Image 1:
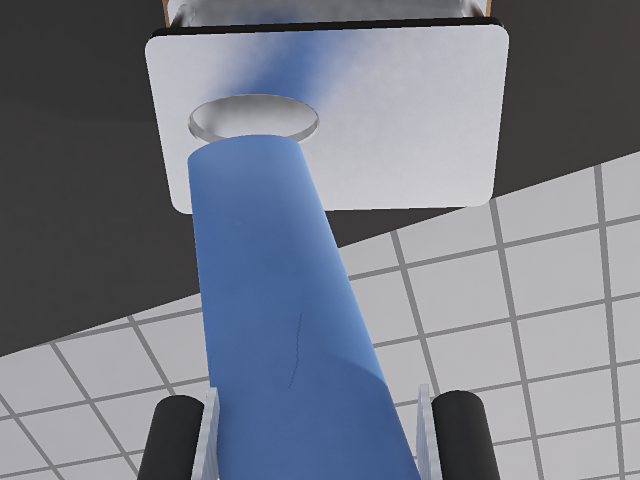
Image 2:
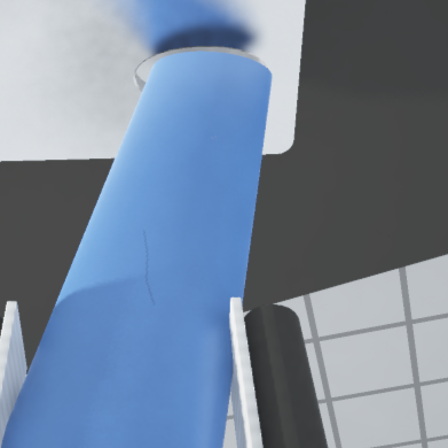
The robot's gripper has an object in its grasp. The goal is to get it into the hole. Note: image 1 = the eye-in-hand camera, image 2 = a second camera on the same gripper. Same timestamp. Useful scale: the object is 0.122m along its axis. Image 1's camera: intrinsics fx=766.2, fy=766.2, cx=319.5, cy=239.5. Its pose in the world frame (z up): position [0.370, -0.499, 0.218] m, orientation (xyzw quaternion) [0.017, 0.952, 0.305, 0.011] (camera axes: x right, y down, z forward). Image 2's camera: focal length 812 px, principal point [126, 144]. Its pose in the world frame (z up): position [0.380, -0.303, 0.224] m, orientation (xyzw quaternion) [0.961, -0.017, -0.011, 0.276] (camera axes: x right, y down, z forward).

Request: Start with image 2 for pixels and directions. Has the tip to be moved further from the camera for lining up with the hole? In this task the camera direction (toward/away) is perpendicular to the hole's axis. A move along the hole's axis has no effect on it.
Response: yes
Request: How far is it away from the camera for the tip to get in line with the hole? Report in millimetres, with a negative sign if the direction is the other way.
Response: 4.7
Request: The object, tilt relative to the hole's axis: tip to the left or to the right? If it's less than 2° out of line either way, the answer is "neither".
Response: right
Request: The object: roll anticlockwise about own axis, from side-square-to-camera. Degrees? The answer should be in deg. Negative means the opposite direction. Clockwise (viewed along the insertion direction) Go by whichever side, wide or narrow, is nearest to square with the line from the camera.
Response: 12
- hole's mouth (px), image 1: [253, 123]
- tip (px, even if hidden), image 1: [244, 154]
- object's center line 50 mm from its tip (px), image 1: [270, 264]
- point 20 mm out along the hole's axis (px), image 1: [247, 160]
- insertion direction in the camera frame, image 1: [0.01, -0.58, 0.81]
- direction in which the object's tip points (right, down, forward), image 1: [-0.19, -0.56, 0.80]
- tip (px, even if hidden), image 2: [211, 72]
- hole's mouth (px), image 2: [200, 75]
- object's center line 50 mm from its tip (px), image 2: [181, 182]
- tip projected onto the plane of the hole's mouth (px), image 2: [209, 58]
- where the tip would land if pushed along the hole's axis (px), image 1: [247, 140]
